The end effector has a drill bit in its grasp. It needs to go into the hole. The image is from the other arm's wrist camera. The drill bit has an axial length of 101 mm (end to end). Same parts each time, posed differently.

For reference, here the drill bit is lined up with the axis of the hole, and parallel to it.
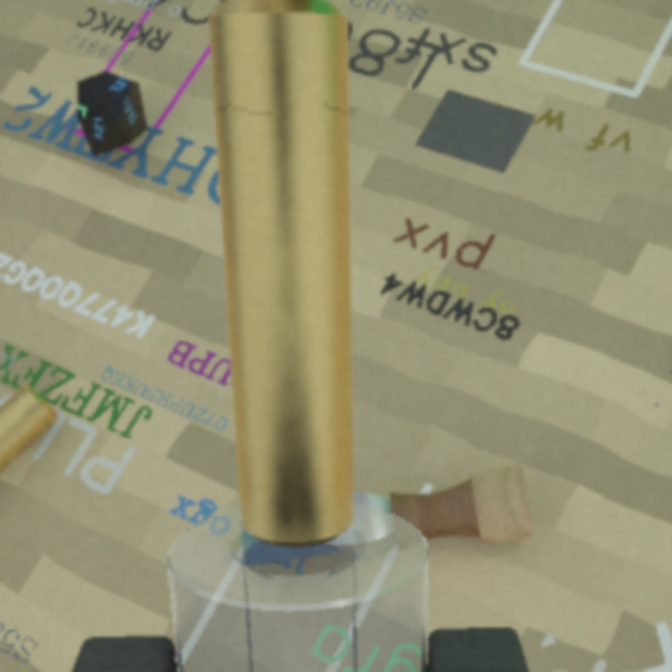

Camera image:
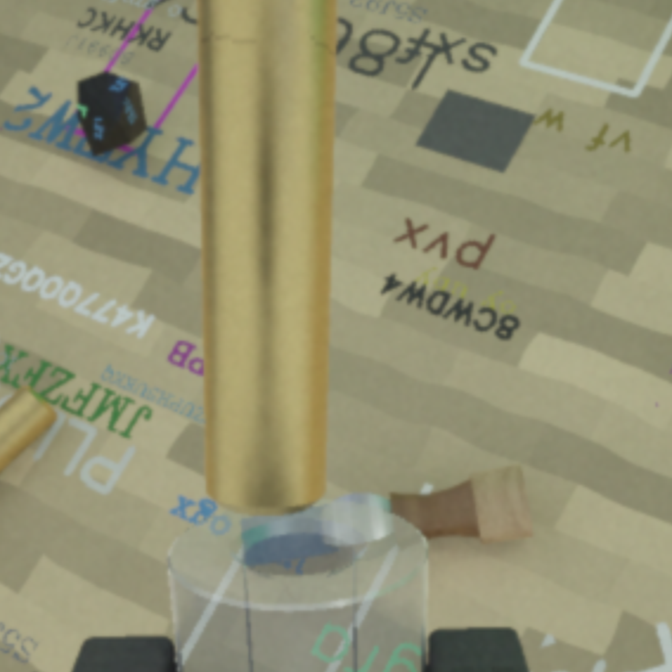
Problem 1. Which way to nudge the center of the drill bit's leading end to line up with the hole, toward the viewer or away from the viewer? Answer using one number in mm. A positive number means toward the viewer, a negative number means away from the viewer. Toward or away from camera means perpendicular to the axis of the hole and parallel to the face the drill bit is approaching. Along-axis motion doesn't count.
-3.9
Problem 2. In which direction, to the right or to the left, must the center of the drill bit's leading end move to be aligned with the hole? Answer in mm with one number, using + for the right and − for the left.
2.9
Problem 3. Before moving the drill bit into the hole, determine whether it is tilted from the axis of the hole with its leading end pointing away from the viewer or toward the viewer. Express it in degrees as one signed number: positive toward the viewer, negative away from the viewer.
5
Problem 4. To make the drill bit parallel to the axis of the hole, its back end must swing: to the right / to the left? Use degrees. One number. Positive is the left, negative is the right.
3
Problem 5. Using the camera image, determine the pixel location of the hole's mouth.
(298, 545)
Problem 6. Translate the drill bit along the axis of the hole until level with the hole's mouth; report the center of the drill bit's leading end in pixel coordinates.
(269, 563)
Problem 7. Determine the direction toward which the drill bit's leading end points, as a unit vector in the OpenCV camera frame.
[-0.04, 0.95, 0.32]

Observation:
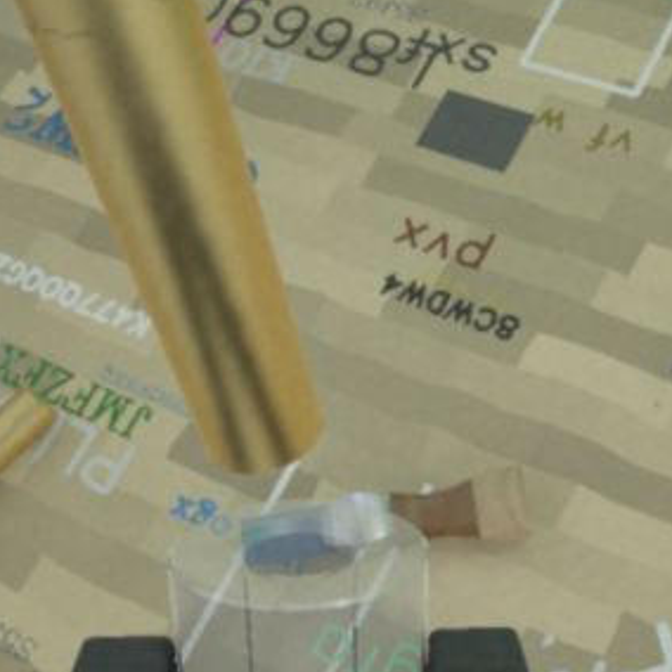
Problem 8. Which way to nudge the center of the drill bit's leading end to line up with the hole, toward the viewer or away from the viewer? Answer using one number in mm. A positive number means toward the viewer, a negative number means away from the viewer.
-2.6
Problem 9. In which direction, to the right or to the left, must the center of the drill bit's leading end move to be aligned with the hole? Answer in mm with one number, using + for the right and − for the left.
2.4
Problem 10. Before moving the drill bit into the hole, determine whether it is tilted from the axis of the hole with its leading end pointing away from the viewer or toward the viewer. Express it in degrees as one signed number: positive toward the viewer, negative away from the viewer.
-21
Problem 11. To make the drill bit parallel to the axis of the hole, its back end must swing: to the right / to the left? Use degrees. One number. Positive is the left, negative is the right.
-13
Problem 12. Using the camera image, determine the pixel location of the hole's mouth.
(298, 545)
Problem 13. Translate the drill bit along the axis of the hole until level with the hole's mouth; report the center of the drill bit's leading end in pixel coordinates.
(274, 557)
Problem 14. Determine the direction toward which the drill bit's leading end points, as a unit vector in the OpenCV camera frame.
[0.20, 0.68, 0.71]

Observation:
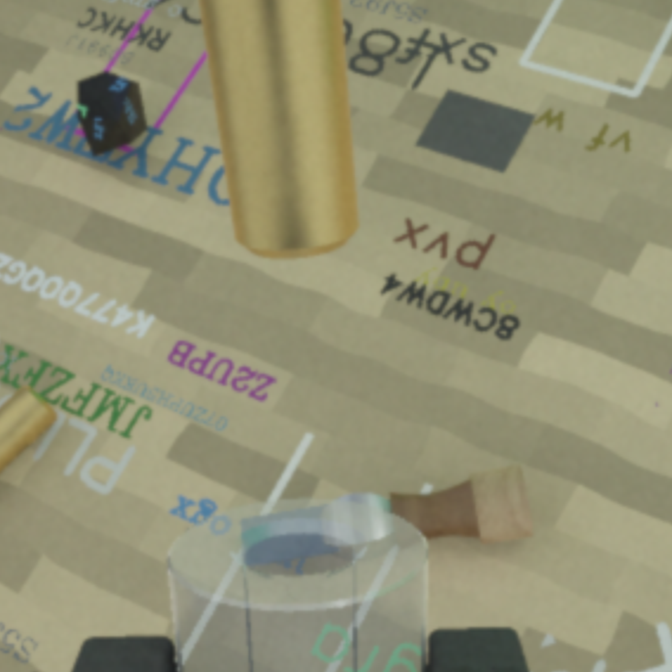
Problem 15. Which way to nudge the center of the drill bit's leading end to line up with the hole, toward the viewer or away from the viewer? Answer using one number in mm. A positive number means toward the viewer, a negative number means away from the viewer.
1.9
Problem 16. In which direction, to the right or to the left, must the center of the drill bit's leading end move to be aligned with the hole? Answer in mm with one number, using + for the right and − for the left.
-1.0
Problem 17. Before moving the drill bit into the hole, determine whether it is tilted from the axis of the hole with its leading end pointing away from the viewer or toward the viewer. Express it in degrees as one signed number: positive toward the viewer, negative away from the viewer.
-9
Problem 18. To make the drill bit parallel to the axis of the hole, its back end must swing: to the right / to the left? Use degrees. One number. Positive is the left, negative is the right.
-5
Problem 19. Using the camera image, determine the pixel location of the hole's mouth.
(298, 545)
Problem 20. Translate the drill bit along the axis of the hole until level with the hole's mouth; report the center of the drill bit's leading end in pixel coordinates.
(308, 537)
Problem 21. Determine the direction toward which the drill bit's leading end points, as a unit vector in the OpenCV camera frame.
[0.08, 0.83, 0.55]

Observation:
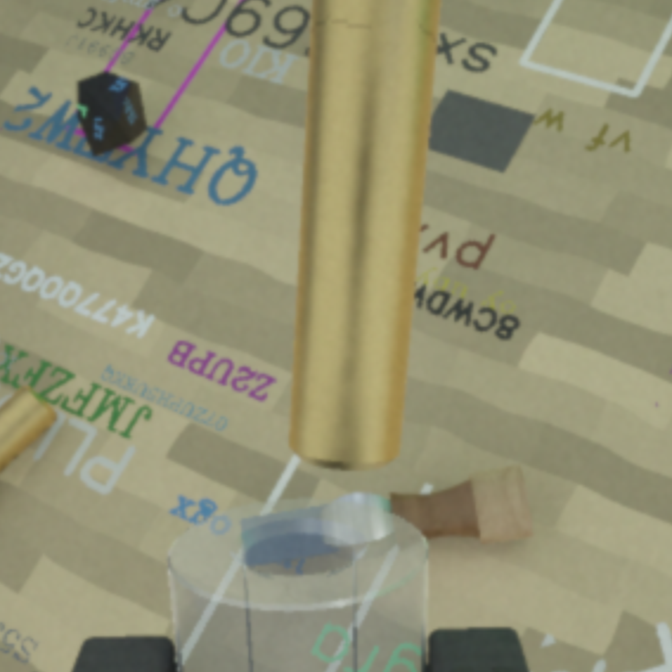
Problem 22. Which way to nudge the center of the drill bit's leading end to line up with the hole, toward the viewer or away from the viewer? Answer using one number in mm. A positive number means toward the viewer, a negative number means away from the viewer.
3.0
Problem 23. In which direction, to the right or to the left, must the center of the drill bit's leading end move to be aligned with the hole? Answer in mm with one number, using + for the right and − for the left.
-4.7
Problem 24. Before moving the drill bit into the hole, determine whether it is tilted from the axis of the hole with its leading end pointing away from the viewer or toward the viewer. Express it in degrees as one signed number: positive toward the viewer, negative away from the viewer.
5
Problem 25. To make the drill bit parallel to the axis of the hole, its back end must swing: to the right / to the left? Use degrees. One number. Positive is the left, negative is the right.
5
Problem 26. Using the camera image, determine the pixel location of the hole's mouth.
(298, 545)
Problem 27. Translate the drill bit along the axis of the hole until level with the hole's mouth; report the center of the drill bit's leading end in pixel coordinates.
(344, 531)
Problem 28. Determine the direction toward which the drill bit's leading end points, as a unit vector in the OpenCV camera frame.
[-0.08, 0.95, 0.32]

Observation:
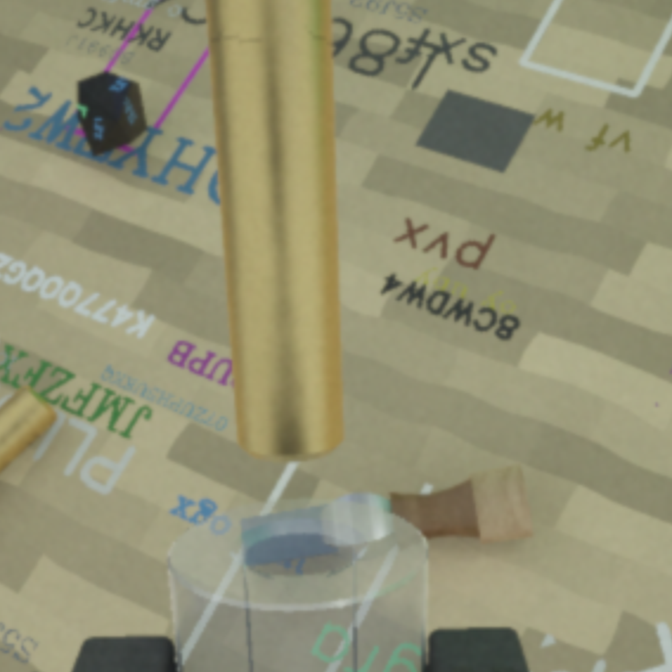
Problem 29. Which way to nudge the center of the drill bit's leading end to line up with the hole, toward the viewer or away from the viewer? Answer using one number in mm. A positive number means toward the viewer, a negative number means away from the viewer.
8.3
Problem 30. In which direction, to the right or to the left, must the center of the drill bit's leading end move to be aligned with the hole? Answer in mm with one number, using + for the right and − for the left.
0.4
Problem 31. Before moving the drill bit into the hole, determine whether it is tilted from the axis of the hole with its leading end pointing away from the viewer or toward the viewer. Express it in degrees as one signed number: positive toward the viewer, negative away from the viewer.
2
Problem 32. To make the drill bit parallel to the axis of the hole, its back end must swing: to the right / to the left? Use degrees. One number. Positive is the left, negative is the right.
-1
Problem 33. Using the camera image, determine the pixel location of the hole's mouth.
(298, 545)
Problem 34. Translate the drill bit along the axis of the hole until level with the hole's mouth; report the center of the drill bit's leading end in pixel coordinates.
(294, 513)
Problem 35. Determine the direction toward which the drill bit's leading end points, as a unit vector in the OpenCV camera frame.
[0.02, 0.93, 0.38]

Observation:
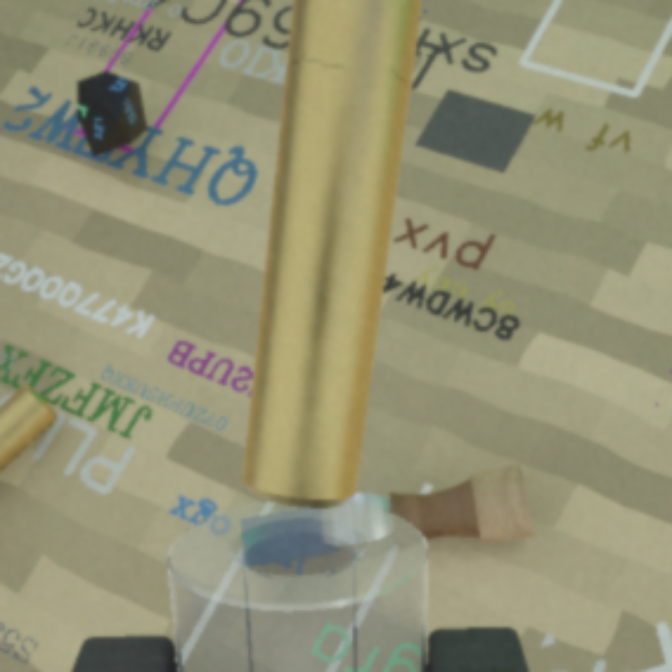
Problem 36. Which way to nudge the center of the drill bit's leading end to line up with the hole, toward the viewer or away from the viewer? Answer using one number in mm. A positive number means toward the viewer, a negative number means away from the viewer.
-0.1
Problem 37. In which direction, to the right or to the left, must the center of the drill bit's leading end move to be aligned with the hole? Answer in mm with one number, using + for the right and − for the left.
-0.1
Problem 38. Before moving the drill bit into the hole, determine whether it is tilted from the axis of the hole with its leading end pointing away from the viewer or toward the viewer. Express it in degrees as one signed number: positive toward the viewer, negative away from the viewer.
10
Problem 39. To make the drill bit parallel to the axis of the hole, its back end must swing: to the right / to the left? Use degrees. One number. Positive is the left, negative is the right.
9
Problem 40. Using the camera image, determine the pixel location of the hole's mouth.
(298, 545)
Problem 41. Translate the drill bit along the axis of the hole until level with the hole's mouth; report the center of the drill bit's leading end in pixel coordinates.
(299, 545)
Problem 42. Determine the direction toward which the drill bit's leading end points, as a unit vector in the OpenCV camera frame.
[-0.14, 0.96, 0.23]

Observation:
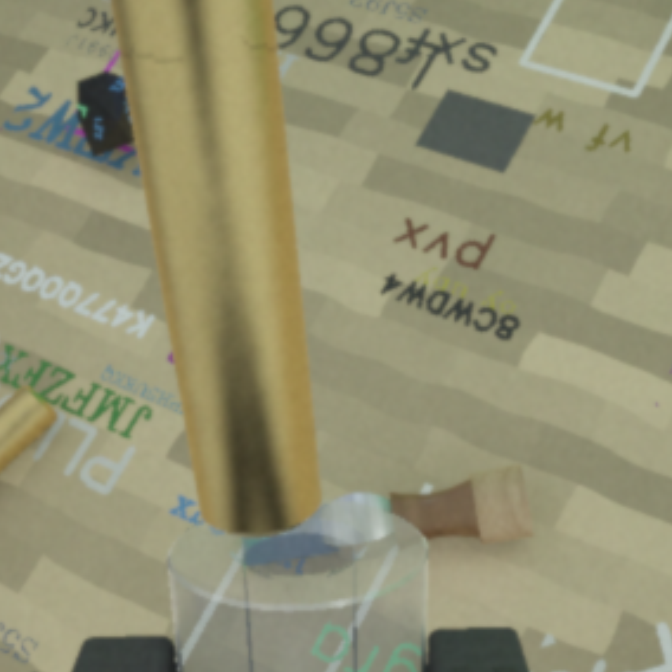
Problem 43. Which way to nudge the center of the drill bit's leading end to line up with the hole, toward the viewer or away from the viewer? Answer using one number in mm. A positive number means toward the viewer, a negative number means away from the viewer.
-5.8
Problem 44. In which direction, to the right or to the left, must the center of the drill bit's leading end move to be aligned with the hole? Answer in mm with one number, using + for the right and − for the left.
3.3
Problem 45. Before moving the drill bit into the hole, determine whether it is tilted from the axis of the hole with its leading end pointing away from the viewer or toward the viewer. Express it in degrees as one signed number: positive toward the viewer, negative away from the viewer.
-7
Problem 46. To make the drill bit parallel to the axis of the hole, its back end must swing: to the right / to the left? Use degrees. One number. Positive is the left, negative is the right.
-4
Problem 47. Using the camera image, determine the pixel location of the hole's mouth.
(298, 545)
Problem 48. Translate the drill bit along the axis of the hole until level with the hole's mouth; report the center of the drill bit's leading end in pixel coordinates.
(266, 572)
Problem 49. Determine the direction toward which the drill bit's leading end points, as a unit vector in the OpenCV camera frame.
[0.06, 0.86, 0.51]
